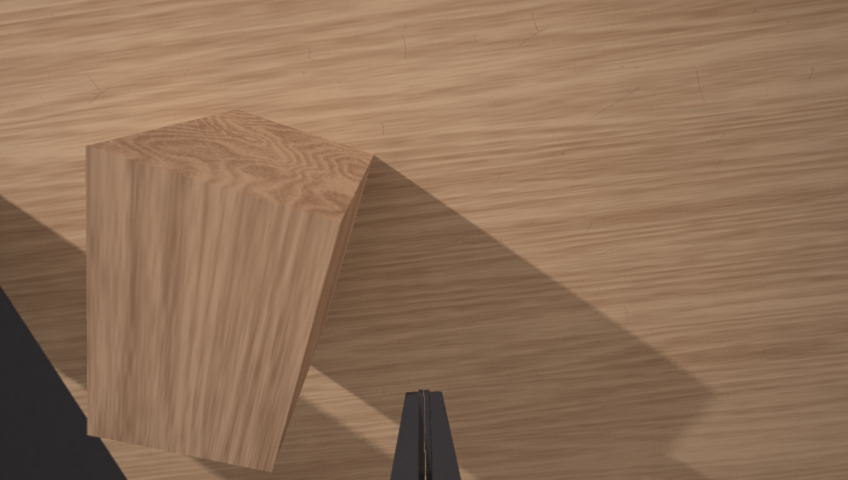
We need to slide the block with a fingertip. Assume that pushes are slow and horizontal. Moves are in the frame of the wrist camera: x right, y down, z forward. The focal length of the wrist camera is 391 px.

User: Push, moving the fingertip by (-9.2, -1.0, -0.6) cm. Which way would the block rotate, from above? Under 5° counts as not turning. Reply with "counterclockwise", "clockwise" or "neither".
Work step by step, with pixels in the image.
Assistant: The push goes from (424, 402) to (179, 382).
In the image, it goes mostly left.
The center of mass is at (252, 273). Projected to the push's height, it's at (223, 310).
The push's line passes below the center of mass.
Pushing left, below the center of mass, turns it clockwise.
Answer: clockwise
